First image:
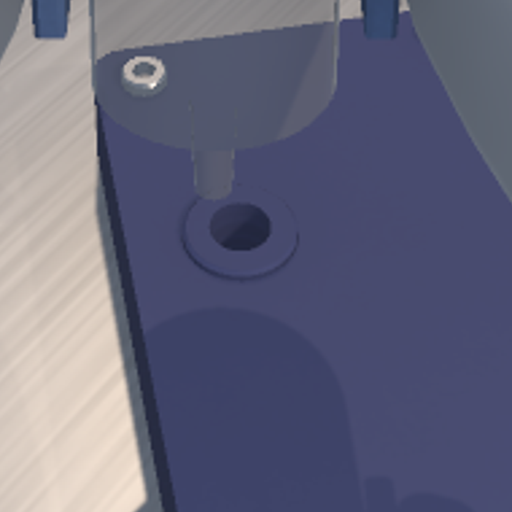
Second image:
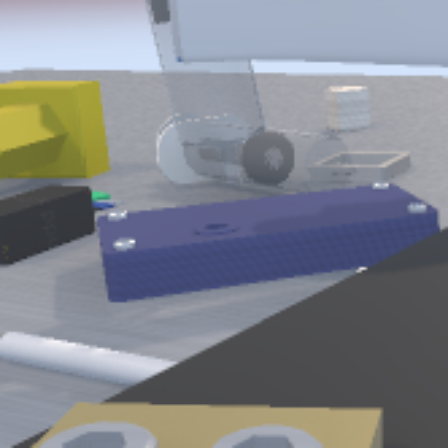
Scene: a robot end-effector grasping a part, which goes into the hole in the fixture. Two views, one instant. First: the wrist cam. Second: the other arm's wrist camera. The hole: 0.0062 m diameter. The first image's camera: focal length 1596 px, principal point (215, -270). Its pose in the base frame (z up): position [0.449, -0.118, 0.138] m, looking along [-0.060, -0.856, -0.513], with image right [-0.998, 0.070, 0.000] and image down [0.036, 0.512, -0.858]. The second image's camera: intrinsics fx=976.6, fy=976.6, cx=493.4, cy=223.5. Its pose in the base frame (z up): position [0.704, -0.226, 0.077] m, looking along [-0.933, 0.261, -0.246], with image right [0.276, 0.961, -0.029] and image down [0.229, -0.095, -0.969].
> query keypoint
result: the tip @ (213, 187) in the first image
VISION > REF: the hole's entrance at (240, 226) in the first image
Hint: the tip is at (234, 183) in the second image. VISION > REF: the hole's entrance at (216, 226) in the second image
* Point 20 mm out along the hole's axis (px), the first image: (242, 77)
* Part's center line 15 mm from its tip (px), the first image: (214, 52)
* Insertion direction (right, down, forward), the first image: [0.00, 0.86, 0.51]
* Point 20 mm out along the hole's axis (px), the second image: (208, 152)
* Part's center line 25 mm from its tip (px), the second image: (212, 89)
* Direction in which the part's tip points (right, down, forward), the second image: [0.16, 0.95, 0.26]
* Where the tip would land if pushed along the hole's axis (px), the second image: (238, 226)
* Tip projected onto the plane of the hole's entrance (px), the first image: (213, 274)
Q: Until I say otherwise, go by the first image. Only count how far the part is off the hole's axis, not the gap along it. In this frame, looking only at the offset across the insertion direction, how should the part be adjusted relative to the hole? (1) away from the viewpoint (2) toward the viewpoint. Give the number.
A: 1
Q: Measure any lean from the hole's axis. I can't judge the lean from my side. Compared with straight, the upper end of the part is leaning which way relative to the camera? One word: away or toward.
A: away
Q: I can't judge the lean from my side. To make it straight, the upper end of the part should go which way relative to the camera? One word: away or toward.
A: toward
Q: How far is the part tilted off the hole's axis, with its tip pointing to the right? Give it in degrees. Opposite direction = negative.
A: 0
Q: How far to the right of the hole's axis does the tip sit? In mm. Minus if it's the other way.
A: -2.6
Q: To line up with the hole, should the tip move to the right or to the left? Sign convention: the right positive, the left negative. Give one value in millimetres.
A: +2.6
